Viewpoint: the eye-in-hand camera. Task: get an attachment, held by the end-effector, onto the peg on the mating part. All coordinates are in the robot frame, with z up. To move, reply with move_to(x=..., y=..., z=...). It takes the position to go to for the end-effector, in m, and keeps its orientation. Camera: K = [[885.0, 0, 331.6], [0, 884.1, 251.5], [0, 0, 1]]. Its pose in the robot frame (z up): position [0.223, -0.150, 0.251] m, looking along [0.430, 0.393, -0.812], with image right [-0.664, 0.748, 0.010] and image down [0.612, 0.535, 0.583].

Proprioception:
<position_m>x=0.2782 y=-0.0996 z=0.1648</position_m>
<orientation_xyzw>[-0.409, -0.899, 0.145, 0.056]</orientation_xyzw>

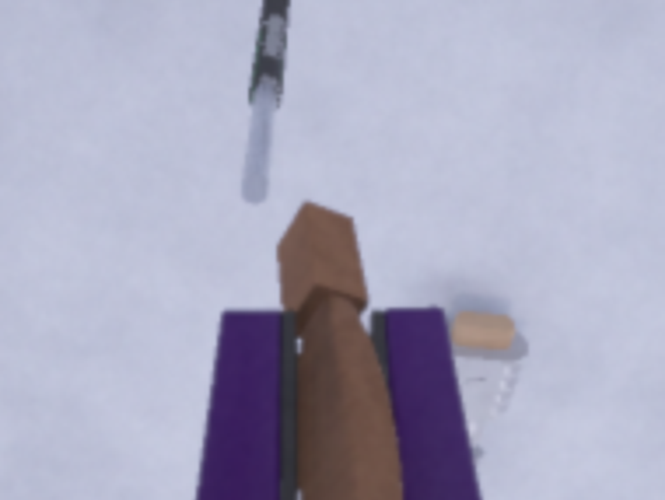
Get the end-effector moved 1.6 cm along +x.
move_to(x=0.2942, y=-0.0996, z=0.1648)

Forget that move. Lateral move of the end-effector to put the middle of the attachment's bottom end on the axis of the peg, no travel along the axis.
move_to(x=0.2828, y=-0.1078, z=0.1648)
